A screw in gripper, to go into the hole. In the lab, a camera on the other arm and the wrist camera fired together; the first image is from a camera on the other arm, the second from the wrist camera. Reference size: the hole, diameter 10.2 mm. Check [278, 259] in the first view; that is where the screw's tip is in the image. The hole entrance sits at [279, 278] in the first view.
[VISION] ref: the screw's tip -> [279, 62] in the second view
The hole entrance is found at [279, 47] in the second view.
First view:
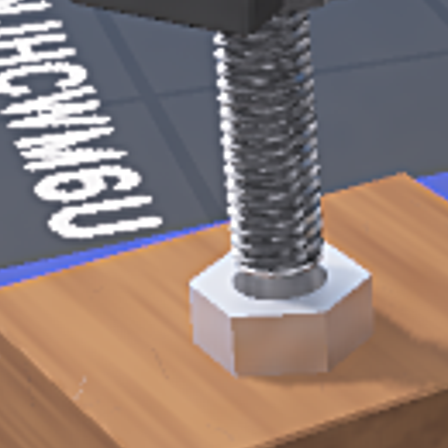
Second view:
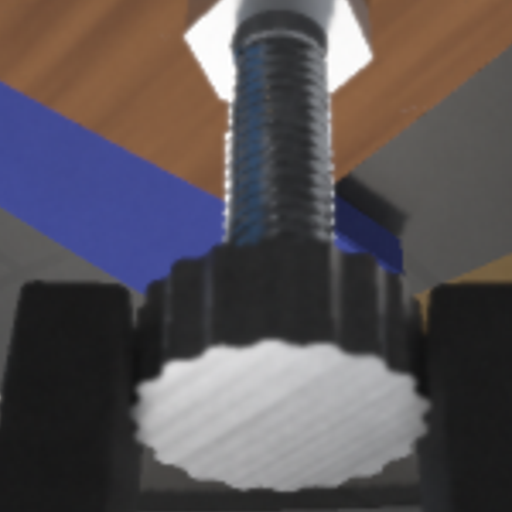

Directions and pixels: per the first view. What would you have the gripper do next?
It's lined up and straight, so slide it straight in.

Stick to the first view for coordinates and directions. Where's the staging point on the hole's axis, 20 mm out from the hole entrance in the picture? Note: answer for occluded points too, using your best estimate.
[267, 104]

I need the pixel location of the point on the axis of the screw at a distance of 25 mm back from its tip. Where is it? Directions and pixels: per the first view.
[262, 38]

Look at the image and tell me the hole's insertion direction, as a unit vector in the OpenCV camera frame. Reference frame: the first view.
[0.04, 0.91, 0.40]

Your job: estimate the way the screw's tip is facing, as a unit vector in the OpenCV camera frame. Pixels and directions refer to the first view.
[0.04, 0.91, 0.40]

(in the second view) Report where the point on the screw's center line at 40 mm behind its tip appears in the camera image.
[279, 406]

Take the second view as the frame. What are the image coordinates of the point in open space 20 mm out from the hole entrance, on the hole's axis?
[279, 197]

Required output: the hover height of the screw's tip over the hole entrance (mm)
2.3 mm

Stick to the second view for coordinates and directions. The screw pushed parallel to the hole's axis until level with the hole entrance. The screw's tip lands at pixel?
[279, 46]

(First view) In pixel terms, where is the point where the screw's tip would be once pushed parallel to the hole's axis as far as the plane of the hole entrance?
[280, 278]

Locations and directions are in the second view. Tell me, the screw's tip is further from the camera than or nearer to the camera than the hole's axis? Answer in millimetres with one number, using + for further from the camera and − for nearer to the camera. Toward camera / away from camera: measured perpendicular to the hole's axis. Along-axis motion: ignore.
0.0

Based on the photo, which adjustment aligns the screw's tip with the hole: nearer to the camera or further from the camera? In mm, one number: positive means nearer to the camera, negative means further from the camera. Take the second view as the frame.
0.0
